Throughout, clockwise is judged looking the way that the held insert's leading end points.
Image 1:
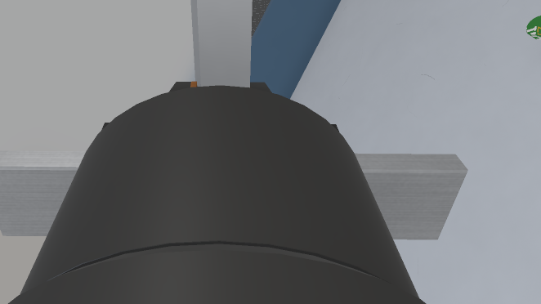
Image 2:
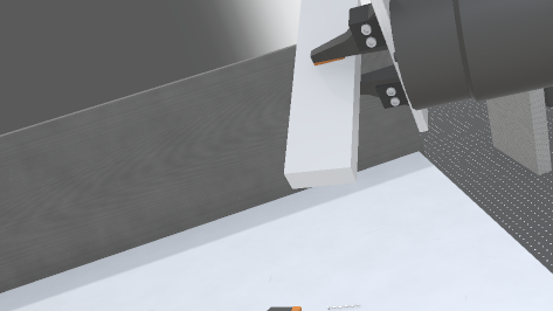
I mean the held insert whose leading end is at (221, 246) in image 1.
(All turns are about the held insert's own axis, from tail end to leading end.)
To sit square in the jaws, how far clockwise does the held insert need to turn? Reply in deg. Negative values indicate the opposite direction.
7.2
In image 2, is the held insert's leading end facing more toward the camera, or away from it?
toward
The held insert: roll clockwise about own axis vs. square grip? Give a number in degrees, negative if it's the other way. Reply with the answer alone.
-7.2
